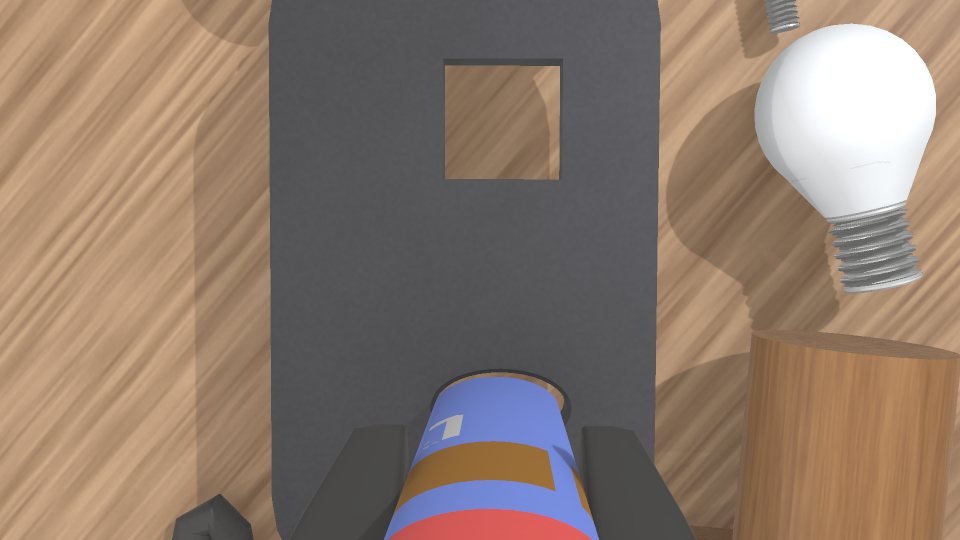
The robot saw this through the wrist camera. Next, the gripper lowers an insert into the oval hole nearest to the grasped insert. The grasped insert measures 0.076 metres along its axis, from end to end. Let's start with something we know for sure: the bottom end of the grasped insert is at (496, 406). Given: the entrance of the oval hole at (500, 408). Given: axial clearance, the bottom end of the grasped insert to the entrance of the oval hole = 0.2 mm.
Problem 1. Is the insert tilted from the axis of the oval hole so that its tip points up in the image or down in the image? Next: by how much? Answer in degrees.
0°
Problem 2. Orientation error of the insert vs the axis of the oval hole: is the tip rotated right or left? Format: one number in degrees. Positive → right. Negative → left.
0
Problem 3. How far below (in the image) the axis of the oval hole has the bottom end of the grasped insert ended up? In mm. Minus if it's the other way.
0
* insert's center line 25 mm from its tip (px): (494, 449)
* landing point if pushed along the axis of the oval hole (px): (496, 406)
